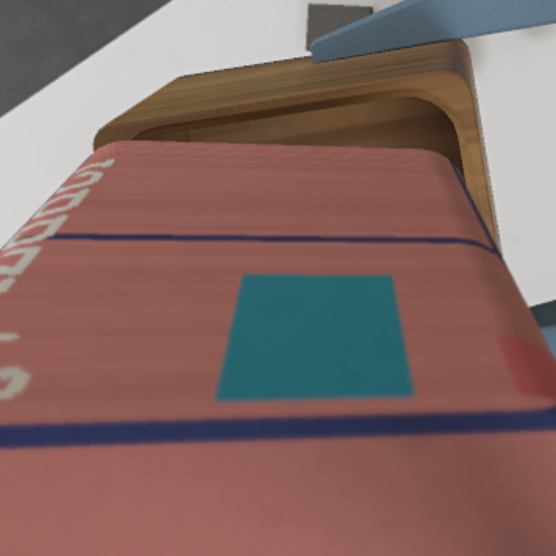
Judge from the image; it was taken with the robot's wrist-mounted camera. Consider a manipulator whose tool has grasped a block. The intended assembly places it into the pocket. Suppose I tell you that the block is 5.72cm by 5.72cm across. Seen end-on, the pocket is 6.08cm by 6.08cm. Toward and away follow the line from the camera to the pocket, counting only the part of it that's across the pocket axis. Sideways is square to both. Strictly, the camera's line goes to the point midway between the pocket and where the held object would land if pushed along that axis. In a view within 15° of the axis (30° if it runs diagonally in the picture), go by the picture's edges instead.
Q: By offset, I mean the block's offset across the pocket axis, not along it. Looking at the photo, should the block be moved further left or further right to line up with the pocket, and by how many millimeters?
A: Further right, 3 mm
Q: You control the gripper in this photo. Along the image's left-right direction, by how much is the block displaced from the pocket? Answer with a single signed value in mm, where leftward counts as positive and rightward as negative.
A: +3 mm
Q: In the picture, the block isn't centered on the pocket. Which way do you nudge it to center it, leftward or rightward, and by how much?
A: Rightward, 3 mm
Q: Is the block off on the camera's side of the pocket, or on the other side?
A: the camera's side
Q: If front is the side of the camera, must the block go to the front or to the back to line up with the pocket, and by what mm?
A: To the back, 3 mm.
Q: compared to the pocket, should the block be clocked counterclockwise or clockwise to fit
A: counterclockwise
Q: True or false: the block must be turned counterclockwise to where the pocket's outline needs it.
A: True
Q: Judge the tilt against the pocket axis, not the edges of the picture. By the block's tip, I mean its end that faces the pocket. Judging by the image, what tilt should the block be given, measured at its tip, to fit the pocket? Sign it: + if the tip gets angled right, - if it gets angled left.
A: 7°
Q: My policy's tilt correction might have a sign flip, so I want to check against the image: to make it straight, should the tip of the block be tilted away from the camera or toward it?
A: The tip should be tilted toward the camera.
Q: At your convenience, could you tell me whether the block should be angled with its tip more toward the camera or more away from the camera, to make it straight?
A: Toward
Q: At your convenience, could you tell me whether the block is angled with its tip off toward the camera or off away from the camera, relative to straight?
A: Away
